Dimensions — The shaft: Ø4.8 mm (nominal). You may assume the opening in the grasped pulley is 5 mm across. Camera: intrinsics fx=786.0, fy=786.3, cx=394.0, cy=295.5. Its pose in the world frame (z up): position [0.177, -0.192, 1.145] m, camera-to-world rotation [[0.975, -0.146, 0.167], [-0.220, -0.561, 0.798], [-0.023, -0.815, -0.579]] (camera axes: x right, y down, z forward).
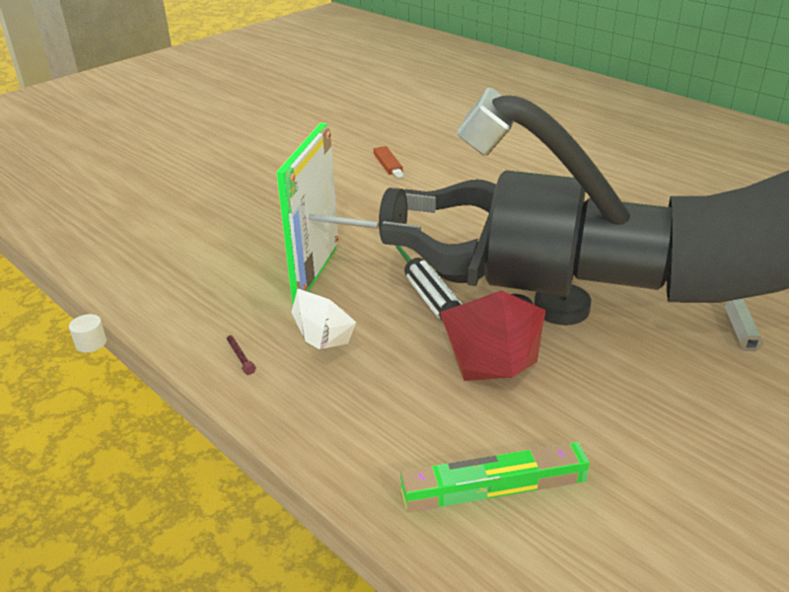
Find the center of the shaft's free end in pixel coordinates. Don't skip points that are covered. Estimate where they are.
[377, 225]
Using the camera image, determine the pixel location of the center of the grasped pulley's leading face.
[386, 216]
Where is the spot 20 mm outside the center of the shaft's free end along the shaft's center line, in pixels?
[405, 228]
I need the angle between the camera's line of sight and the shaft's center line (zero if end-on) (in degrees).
74.5°
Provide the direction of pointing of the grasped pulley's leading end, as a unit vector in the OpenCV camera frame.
[-0.96, -0.10, 0.26]
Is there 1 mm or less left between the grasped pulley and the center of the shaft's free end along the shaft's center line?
No
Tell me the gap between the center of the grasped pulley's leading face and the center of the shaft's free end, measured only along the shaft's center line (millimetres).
5.6 mm
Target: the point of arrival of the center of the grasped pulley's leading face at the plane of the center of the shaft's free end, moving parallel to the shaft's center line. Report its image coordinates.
[379, 215]
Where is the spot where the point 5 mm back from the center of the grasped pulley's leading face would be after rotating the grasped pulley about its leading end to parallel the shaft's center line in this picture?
[393, 216]
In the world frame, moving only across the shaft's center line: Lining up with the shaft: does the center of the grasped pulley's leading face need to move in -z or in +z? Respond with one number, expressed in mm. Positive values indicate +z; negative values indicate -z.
-6.1
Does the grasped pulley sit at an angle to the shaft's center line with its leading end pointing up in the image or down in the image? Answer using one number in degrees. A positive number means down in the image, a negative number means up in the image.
2.3
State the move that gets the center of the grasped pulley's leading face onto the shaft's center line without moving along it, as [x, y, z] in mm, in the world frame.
[-1.9, -3.5, -6.1]
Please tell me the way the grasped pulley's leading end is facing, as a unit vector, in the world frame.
[-0.88, 0.48, -0.05]
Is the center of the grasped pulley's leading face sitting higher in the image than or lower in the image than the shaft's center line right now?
Higher
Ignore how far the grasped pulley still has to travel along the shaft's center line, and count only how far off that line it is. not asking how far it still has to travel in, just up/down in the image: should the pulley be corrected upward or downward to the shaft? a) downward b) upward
a
